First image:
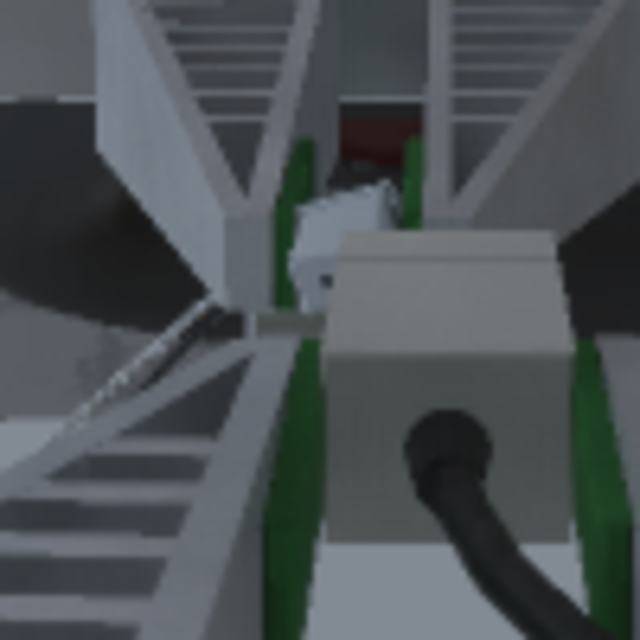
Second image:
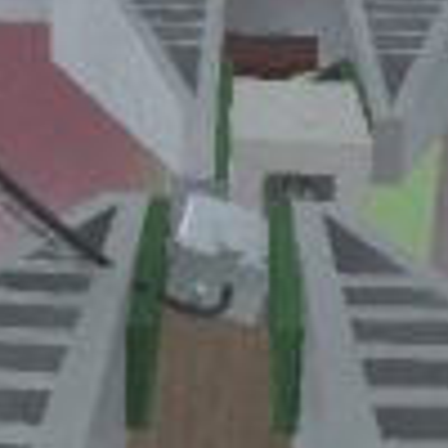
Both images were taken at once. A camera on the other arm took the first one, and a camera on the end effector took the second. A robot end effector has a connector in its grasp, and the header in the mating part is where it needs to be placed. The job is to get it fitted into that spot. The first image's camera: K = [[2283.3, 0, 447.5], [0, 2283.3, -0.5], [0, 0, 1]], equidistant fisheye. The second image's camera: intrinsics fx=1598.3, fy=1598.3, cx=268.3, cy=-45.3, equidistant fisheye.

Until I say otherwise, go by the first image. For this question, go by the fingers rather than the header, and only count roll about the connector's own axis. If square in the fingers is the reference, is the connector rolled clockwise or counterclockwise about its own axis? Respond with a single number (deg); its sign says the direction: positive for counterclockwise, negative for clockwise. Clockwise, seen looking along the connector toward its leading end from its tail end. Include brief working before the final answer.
Across its leading end, its midline runs from (296, 290) to (384, 266)
Square in the fingers, that would run from (293, 278) to (386, 278)
So it's rolled about 16° clockwise
=> -16
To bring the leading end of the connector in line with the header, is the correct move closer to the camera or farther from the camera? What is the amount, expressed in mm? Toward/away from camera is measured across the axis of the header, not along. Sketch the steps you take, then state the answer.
Leading end at (340, 278), header at (448, 313)
Gap along the axis ≈ 12.4 mm
Pushed straight in, it lands at (332, 324)
Its miss has a component of 21.2 px farther from the camera
Scale that way ≈ 13.62 px/mm
Offset = 21.2 / 13.62 = 1.6 mm
=> 1.6 mm closer
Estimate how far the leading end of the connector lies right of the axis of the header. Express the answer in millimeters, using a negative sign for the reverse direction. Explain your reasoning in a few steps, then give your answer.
Leading end at (340, 278), header at (448, 313)
Gap along the axis ≈ 12.4 mm
Pushed straight in, it lands at (332, 324)
Its miss has a component of 114.5 px left
Scale that way ≈ 14.24 px/mm
Offset = 114.5 / 14.24 = 8.0 mm
=> -8.0
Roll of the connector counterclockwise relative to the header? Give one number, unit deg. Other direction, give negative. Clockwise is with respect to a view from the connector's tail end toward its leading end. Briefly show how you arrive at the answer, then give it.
Across its leading end, its midline runs from (296, 290) to (384, 266)
Matched to the header, that would run from (293, 278) to (386, 278)
So it's rolled about 16° clockwise
=> -16
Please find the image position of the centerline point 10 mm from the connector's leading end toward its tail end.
(345, 245)
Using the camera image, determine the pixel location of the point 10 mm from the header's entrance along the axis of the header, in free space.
(448, 276)
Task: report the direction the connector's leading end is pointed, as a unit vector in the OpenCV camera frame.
[0.00, 0.14, -0.99]
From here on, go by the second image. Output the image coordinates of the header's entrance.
(299, 197)
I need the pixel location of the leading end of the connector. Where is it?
(219, 222)
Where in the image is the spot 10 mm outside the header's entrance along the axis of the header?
(302, 226)
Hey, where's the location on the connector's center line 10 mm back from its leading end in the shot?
(218, 255)
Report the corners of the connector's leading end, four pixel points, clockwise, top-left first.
(192, 189), (261, 212), (246, 254), (177, 232)
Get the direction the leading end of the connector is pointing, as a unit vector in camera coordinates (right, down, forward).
[-0.02, -0.14, 0.99]
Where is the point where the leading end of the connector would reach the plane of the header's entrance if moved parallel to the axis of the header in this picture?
(221, 186)
